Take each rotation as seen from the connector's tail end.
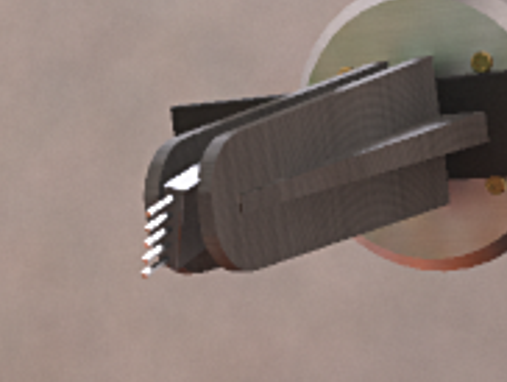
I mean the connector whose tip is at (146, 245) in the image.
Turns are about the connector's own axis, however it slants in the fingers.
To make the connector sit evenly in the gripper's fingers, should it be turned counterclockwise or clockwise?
clockwise
